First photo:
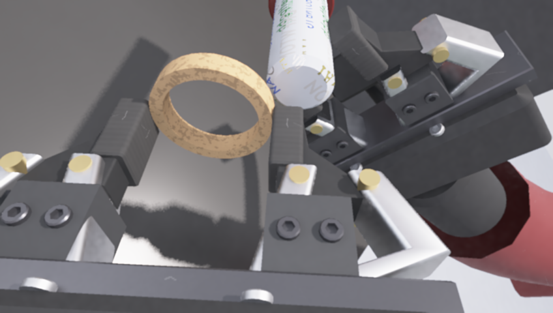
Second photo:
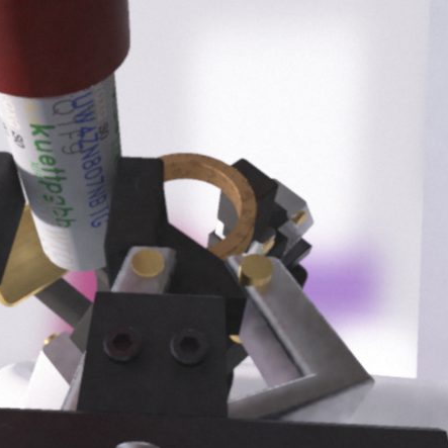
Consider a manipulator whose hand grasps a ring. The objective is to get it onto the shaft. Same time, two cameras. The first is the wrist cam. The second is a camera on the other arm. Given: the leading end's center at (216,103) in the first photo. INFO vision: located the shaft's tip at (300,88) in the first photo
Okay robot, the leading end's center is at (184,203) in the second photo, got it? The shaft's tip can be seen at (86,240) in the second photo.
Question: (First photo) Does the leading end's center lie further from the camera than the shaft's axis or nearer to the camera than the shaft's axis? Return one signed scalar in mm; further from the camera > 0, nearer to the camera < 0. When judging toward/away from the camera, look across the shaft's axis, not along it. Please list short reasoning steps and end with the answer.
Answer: The first photo: leading end at (216,103), shaft at (300,88)
The second photo: leading end at (184,203), shaft at (86,240)
Let g be the gap along the axis, d the offset away from the first photo's camera, and s the offset to the right in the first photo
s ≈ -22.4 mm
In the first photo it looks 4.2 mm out along the axis: 0.61 g + 0.77 d + 0.15 s = 4.2
In the second photo it looks 23.6 mm across the axis (right is positive): 0.58 d - 0.82 s = 23.6
Solving: g = 1.0 mm, d = 9.0 mm
=> 9.0
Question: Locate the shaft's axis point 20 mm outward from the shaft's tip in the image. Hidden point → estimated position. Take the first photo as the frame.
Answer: (299,142)
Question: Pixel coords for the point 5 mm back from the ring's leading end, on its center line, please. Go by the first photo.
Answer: (212,115)
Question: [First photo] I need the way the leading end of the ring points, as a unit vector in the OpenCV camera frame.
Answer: [0.08, -0.76, 0.65]
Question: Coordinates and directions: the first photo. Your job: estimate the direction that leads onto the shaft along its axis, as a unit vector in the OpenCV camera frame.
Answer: [0.04, -0.75, 0.66]
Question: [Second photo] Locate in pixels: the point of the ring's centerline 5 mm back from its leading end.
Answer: (184,216)
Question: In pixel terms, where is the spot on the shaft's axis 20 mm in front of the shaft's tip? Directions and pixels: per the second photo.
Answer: (95,286)
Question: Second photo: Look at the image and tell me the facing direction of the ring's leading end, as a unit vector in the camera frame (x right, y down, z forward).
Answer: [-0.02, -0.57, -0.82]
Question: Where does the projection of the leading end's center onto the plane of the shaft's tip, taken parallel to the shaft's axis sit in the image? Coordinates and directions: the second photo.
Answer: (184,201)
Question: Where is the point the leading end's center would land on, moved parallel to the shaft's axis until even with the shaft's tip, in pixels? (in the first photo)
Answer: (216,101)
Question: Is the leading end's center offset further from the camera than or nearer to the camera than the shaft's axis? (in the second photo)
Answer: further
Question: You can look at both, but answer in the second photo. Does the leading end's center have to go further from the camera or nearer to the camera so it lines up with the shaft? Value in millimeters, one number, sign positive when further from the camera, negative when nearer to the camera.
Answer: -9.2
